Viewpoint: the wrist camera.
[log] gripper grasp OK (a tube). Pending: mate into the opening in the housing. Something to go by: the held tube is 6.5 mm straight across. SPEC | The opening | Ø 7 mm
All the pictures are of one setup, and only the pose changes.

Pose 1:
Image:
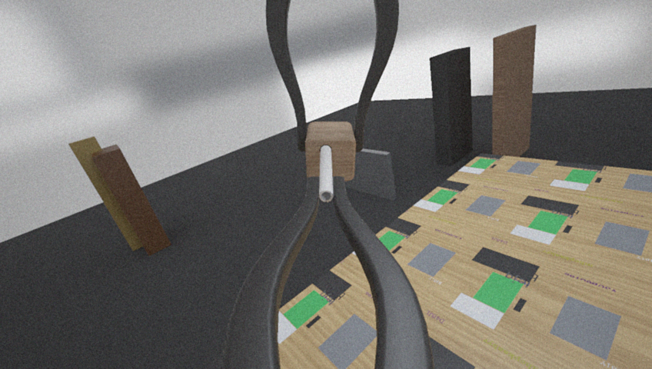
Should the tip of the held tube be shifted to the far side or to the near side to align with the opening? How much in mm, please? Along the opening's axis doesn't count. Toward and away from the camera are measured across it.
0.0 mm

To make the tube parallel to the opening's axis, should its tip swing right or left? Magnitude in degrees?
0°

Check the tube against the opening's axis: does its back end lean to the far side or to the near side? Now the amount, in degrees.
0°
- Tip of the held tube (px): (325, 150)
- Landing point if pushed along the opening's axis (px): (325, 150)
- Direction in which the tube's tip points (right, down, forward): [0.00, -0.49, 0.87]
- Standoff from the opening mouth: 0.1 mm

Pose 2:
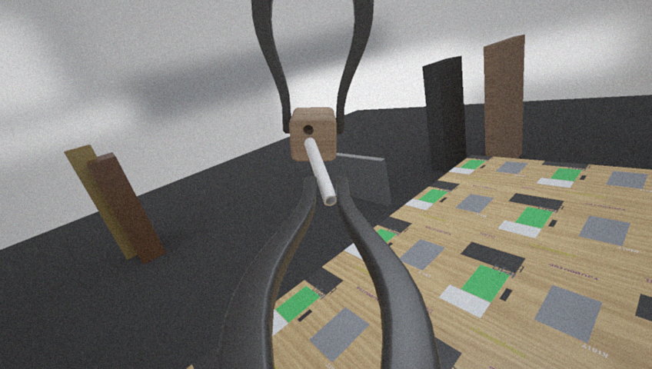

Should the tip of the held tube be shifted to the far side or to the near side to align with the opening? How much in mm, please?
Near side, 1.4 mm

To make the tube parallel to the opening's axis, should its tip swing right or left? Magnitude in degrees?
Right, 14°

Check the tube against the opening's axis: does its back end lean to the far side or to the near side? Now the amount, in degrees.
Far side, 10°
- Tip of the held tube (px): (309, 142)
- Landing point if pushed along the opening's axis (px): (310, 132)
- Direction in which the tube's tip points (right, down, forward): [-0.23, -0.62, 0.75]
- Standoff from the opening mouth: 18.6 mm

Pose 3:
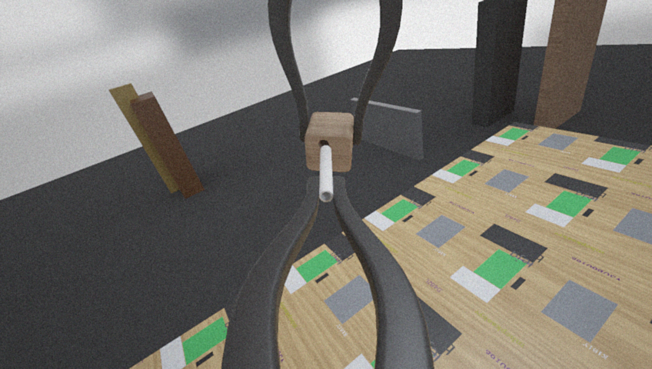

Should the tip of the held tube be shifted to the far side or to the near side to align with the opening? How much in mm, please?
Far side, 3.5 mm

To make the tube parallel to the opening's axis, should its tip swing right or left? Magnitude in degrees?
Right, 5°

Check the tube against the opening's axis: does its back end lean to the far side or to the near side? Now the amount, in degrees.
Near side, 11°
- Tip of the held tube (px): (325, 150)
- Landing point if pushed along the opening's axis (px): (327, 140)
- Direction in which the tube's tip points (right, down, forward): [0.00, -0.49, 0.87]
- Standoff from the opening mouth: 11.2 mm

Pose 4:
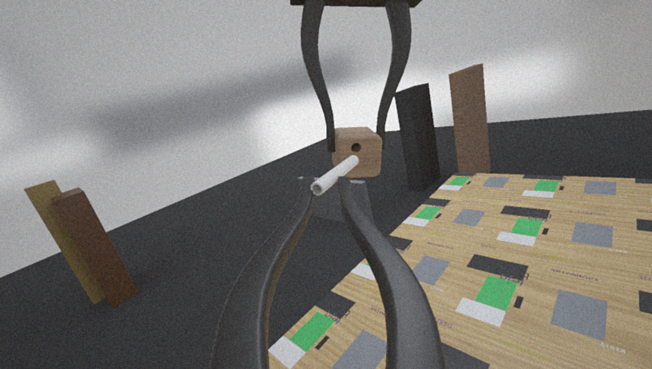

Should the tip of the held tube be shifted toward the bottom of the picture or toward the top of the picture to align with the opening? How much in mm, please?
Up, 1.2 mm

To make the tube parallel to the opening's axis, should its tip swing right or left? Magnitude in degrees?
Left, 31°

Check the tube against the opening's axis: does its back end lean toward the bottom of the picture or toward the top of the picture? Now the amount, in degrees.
Up, 2°
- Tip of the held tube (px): (353, 160)
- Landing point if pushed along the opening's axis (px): (346, 149)
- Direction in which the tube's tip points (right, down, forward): [0.41, -0.31, 0.86]
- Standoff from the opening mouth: 22.2 mm

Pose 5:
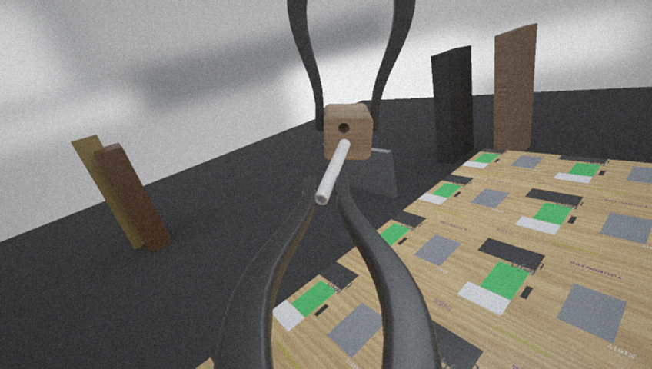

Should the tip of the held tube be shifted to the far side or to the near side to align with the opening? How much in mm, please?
Near side, 5.0 mm

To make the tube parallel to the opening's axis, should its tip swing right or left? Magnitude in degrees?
Left, 17°

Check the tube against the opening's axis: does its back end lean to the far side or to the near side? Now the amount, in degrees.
Far side, 5°
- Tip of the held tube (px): (344, 144)
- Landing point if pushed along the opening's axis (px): (343, 136)
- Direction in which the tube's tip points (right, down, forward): [0.27, -0.59, 0.76]
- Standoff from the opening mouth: 12.8 mm

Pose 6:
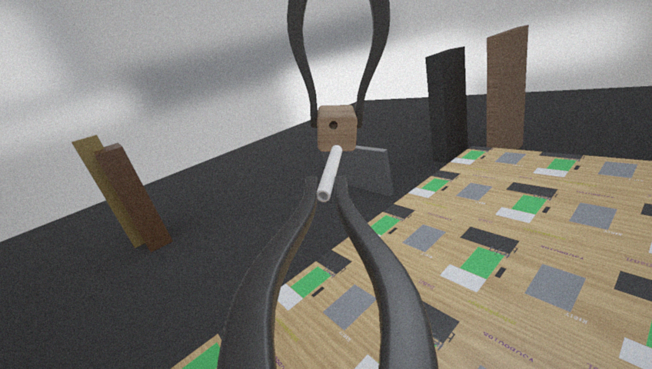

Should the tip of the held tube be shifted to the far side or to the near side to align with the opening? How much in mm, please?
Far side, 2.4 mm

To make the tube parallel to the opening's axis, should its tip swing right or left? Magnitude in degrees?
Left, 10°
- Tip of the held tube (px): (336, 150)
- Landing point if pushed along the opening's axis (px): (333, 122)
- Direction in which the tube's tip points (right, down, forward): [0.16, -0.49, 0.85]
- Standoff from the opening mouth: 53.0 mm

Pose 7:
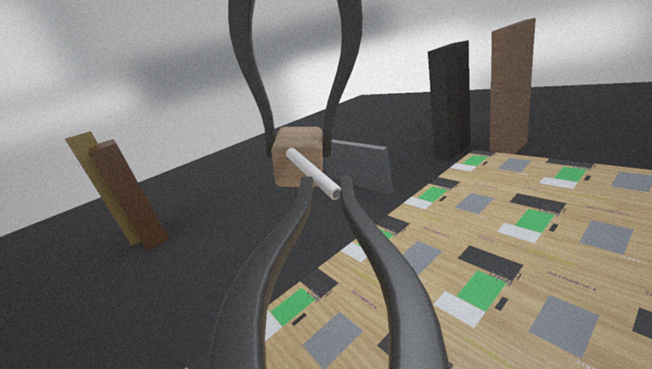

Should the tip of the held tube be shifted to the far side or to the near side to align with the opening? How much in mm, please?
Far side, 3.7 mm

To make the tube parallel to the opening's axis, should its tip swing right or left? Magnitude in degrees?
Right, 29°

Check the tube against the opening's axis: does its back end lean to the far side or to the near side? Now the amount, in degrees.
Near side, 9°
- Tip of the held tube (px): (290, 153)
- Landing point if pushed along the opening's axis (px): (291, 151)
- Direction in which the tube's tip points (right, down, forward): [-0.50, -0.44, 0.75]
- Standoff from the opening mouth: 2.8 mm

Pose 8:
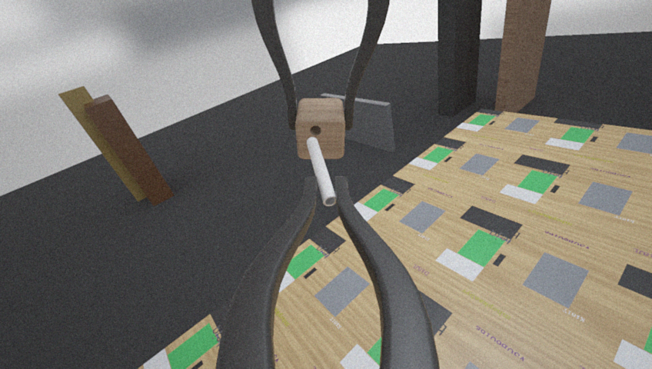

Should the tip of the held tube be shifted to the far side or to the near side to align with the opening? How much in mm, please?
Near side, 1.2 mm

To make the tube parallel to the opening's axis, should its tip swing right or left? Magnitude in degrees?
Right, 11°
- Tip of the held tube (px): (312, 141)
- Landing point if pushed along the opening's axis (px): (312, 132)
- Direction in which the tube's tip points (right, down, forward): [-0.20, -0.63, 0.75]
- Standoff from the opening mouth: 11.1 mm
